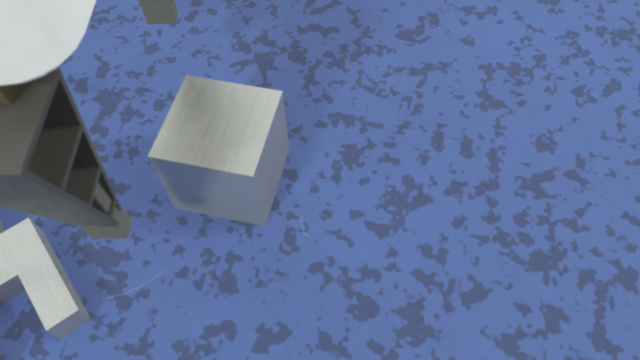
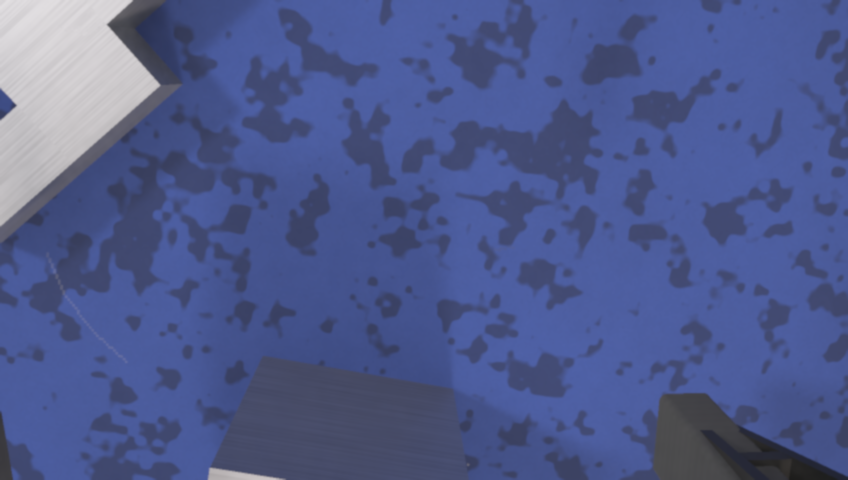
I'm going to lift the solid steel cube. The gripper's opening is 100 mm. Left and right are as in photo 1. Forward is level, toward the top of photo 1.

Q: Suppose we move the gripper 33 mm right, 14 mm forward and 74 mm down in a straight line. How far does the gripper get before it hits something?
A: About 52 mm
